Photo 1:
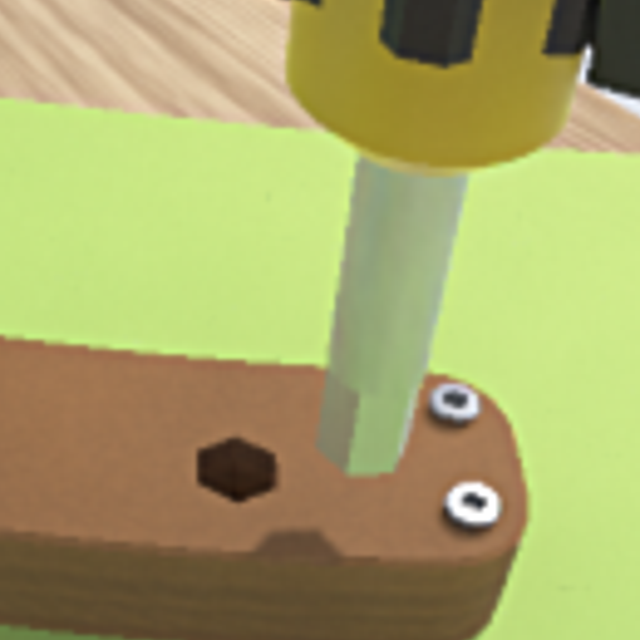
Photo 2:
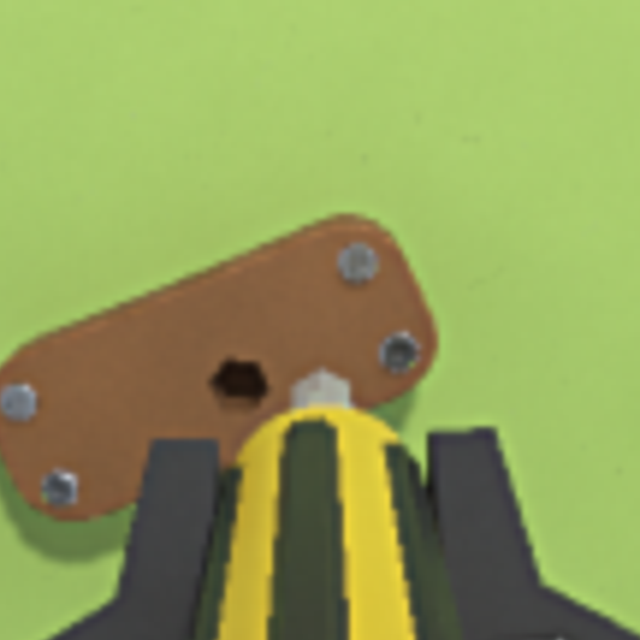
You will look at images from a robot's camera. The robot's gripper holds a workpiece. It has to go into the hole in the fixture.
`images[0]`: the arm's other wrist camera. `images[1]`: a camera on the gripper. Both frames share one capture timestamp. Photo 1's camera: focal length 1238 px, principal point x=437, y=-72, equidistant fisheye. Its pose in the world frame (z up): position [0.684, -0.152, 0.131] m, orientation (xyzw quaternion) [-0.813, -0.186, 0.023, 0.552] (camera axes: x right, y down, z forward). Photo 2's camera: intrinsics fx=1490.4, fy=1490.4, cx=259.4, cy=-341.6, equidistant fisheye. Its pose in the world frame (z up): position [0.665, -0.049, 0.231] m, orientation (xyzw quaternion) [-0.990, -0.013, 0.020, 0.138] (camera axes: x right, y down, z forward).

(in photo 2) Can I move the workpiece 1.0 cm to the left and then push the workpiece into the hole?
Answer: Not yet. Tilt the workpiece's back end 2.7° toward the top of the picture, pivoting on its tip. Turn it 22.2° anticlockwise, as seen from its back end. Then make that move, and push it straight in.
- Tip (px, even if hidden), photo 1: x=361, y=446
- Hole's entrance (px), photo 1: x=237, y=469
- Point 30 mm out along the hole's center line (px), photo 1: x=269, y=181
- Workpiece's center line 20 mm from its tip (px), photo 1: x=396, y=257
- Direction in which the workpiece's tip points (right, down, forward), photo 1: [-0.15, 0.89, 0.43]
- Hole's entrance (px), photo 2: x=239, y=386
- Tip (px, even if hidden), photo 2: x=321, y=398
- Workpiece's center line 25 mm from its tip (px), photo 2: x=323, y=463
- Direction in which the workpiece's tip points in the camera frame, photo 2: [0.03, 0.23, 0.97]
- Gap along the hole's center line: 0.8 cm
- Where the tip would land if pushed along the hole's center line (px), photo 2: x=321, y=384
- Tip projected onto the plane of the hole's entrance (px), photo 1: x=348, y=509
